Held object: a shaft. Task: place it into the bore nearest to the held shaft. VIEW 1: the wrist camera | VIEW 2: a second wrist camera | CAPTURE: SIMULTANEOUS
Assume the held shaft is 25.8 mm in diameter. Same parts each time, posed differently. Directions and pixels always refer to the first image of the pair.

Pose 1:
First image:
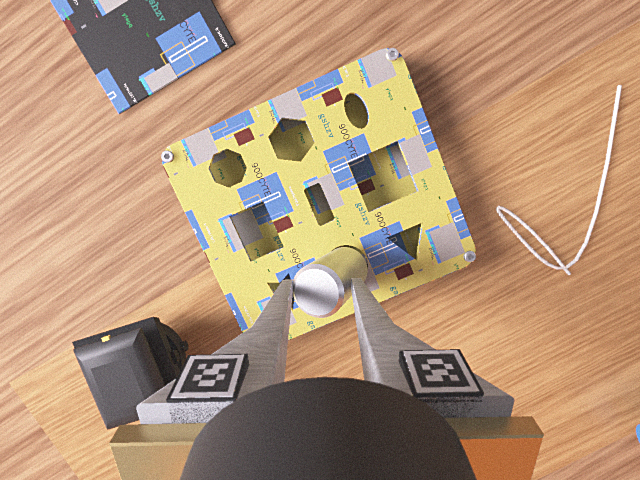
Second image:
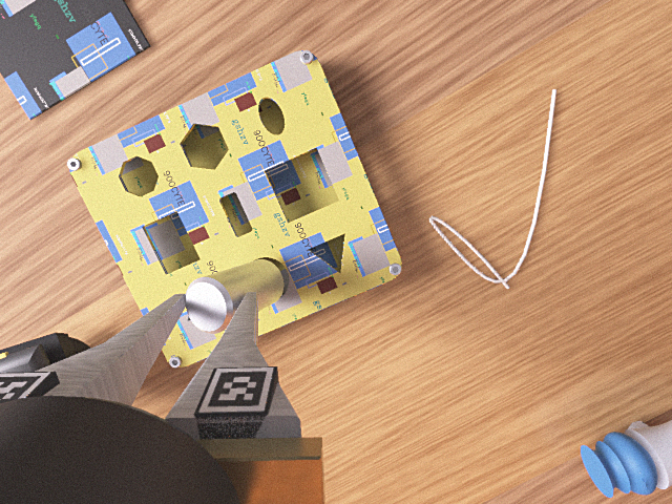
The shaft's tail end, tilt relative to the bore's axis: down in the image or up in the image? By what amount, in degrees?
1° down

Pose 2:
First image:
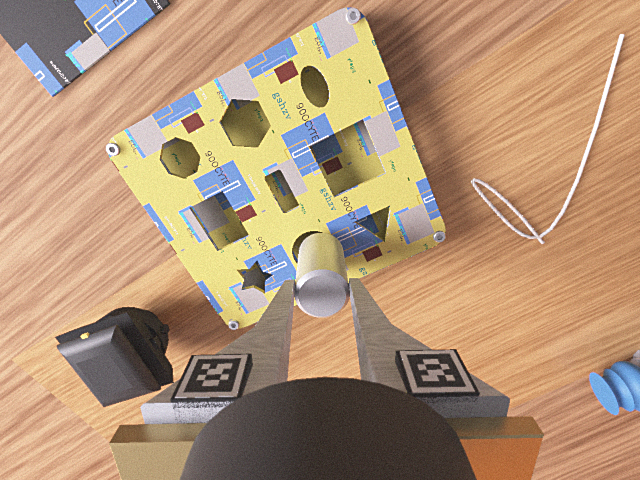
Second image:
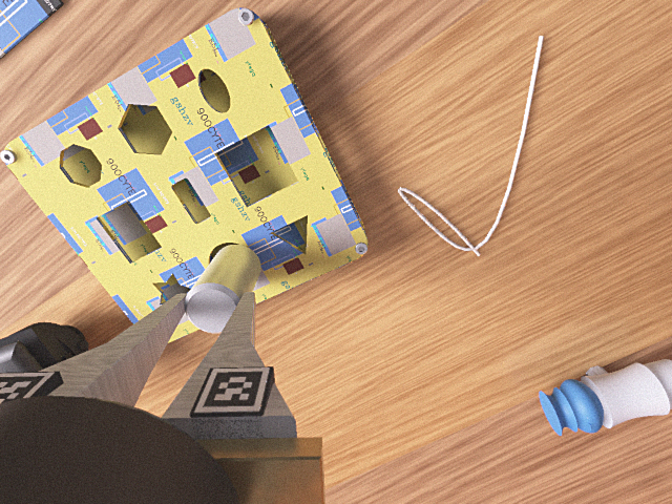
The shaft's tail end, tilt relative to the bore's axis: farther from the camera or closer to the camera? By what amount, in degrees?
0°

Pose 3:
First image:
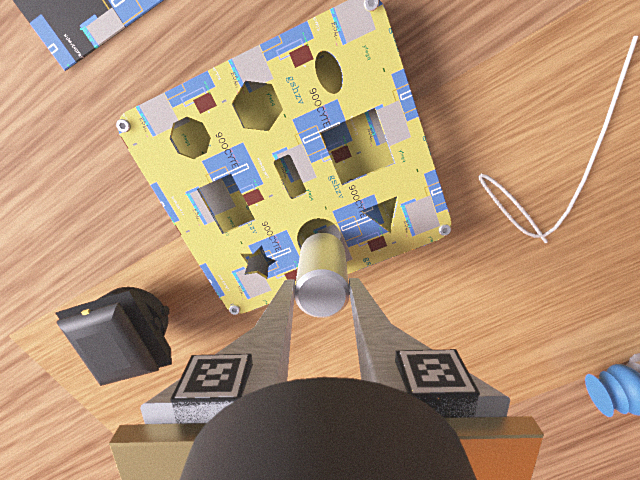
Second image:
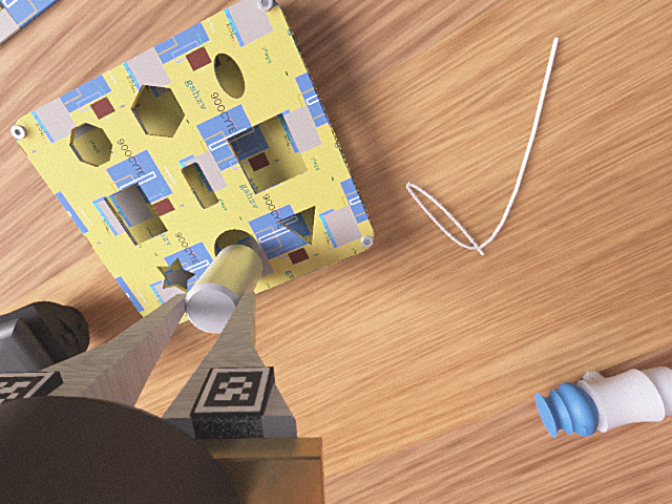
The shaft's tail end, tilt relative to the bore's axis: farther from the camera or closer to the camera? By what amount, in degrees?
0°
